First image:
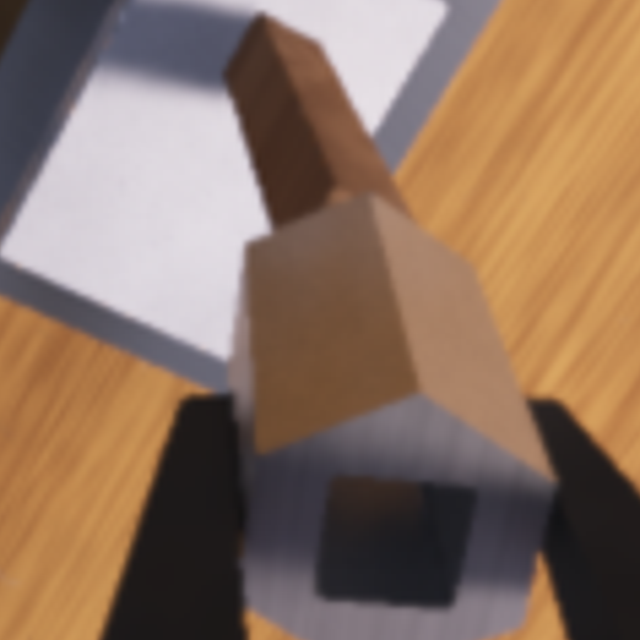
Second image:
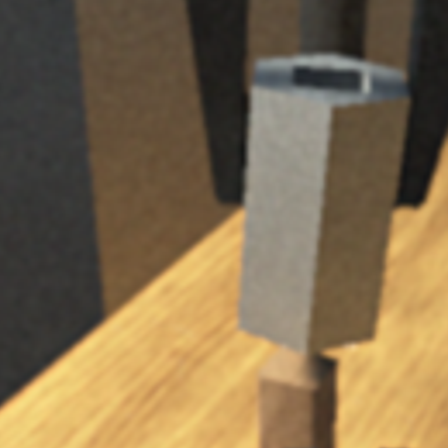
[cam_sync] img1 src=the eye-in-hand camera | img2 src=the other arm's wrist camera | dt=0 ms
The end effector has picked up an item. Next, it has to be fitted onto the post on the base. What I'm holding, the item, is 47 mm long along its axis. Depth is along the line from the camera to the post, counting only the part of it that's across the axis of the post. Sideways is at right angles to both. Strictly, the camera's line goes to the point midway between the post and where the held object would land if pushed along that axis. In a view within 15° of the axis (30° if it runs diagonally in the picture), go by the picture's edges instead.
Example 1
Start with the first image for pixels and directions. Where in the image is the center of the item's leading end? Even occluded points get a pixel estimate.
(349, 313)
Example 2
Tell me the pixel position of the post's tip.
(352, 254)
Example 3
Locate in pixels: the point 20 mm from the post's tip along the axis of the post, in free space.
(383, 328)
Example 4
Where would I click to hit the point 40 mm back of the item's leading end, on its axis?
(385, 502)
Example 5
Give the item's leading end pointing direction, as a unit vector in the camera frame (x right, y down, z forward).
[-0.01, -0.42, 0.91]
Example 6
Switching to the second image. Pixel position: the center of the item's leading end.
(306, 317)
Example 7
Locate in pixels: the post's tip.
(298, 366)
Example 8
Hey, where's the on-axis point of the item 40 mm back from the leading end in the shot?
(326, 116)
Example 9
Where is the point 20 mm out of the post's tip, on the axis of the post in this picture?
(298, 275)
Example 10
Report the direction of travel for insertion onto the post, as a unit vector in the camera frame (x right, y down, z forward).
[0.02, 0.85, 0.53]
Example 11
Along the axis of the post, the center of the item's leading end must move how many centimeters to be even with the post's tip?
0.9 cm
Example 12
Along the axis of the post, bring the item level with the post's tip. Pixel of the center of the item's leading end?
(305, 357)
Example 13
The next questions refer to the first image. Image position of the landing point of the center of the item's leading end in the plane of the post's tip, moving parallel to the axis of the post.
(336, 279)
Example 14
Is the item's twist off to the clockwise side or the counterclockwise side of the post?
counterclockwise
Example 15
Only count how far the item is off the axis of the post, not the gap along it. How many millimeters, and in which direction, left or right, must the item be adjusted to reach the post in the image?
3 mm, right
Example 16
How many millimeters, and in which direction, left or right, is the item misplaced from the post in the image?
3 mm, left
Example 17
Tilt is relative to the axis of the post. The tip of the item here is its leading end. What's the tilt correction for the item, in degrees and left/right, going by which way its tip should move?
4° left
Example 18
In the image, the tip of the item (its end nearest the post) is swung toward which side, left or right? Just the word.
right
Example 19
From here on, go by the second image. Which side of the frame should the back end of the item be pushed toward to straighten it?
Left
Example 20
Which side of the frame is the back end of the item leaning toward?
Right
